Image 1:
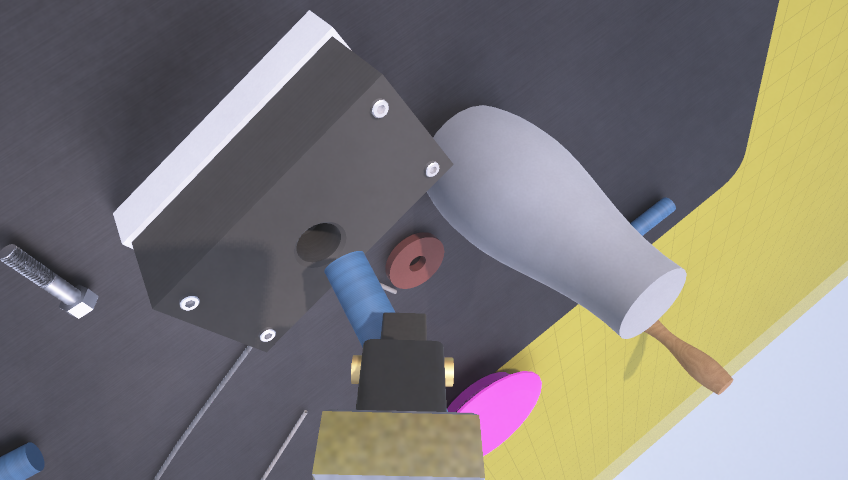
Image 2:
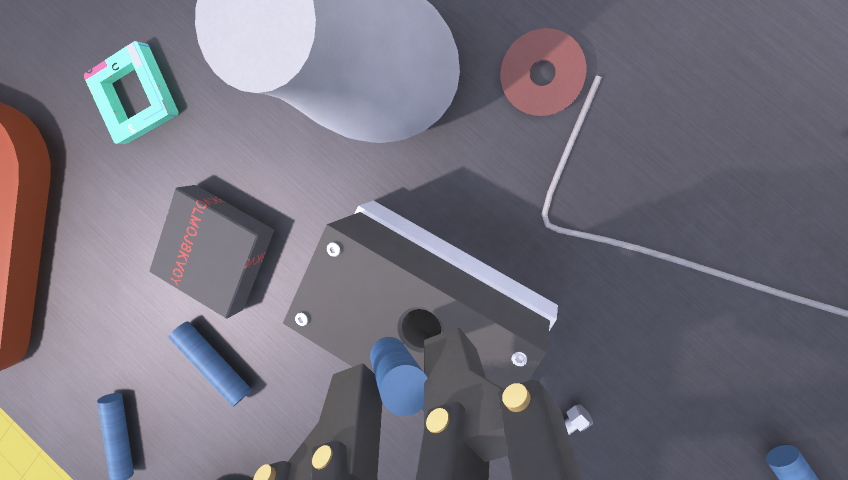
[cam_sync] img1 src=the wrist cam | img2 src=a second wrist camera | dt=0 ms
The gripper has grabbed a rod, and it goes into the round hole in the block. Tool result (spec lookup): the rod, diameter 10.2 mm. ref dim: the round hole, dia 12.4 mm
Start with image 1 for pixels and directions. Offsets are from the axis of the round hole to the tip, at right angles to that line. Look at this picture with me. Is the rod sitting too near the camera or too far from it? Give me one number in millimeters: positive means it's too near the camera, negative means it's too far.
+5 mm

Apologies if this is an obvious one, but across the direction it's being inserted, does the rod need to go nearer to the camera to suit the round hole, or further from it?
further

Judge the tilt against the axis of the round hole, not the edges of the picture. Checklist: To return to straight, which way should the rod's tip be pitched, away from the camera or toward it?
The tip should be pitched 26.5° away from the camera.

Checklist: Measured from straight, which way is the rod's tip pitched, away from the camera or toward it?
The tip is pitched 26.5° toward the camera.
